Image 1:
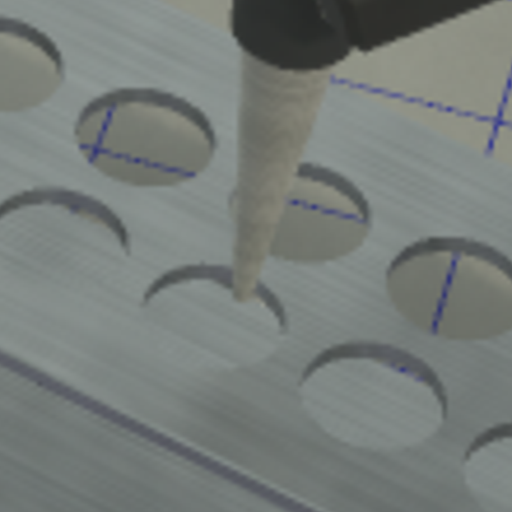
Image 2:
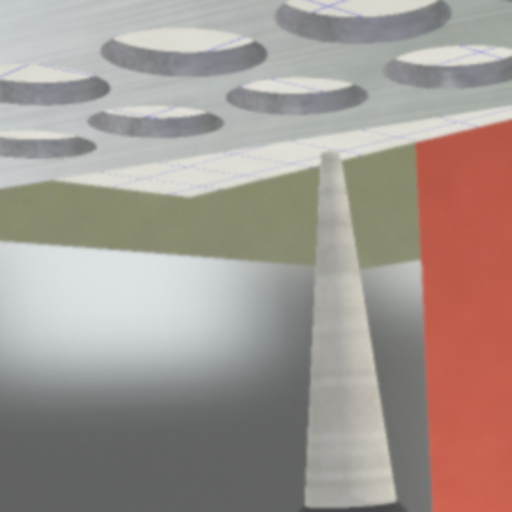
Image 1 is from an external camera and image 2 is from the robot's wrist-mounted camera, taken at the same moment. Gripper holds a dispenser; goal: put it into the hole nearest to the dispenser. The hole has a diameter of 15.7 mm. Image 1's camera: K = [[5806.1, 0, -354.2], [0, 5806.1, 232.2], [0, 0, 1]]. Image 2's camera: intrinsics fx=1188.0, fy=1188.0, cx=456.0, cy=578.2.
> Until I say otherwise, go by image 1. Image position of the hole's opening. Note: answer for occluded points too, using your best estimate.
(213, 316)

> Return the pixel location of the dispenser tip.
(241, 295)

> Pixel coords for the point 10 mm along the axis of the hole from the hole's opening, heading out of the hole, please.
(225, 251)

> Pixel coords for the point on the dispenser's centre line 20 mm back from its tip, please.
(267, 163)

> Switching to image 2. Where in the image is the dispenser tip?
(330, 153)

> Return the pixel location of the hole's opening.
(297, 97)

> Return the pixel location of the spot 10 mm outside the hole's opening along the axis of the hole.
(303, 191)

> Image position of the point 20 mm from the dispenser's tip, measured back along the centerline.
(341, 337)

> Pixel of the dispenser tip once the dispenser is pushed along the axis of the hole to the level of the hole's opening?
(327, 95)

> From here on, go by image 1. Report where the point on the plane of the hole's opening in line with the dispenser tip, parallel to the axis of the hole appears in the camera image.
(234, 334)

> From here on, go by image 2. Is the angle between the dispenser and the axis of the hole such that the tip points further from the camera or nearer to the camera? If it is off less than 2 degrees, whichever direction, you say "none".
none

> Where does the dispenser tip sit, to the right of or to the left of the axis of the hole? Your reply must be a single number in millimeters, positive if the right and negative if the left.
3

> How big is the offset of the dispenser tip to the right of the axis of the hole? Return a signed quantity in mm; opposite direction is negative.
3

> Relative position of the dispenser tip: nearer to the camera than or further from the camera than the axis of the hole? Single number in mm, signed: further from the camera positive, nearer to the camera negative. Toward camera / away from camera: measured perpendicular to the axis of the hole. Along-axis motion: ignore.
-1
